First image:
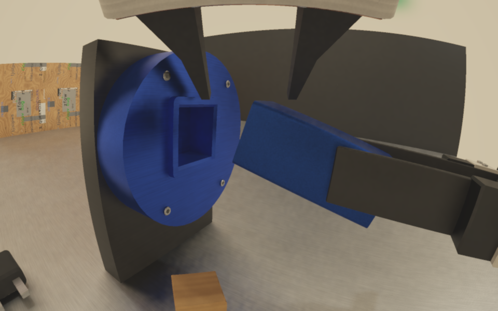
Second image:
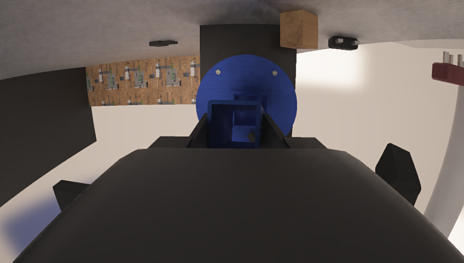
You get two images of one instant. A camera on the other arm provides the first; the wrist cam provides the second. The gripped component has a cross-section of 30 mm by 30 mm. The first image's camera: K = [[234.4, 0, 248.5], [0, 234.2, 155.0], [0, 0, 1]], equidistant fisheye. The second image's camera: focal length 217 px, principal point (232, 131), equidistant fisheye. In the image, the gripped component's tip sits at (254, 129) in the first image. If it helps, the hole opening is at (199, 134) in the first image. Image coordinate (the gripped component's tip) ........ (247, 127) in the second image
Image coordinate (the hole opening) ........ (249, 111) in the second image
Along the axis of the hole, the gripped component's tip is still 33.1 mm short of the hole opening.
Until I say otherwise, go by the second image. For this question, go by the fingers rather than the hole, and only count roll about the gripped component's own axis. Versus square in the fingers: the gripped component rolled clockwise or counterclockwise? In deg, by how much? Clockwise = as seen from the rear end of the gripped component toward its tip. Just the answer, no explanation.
2.3° clockwise
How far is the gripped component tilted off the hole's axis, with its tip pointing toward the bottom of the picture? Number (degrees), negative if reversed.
16.4
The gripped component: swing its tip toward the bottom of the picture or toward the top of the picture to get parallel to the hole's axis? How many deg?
16.4° up
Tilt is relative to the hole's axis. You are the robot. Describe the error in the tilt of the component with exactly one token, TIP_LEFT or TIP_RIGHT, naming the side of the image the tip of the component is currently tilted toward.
TIP_RIGHT
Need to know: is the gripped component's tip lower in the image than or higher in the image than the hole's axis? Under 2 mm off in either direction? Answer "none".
lower
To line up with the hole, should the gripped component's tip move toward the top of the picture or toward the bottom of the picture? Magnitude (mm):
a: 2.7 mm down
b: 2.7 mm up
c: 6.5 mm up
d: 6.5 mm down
c
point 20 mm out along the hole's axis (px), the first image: (229, 139)
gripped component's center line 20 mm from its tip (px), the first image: (291, 146)
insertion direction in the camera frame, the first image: [-0.89, -0.17, 0.42]
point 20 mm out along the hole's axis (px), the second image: (248, 116)
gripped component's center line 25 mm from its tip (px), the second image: (242, 127)
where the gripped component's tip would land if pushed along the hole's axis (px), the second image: (248, 117)
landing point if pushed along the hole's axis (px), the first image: (200, 123)
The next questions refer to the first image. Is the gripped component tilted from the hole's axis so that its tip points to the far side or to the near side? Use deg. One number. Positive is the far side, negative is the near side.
-7.2
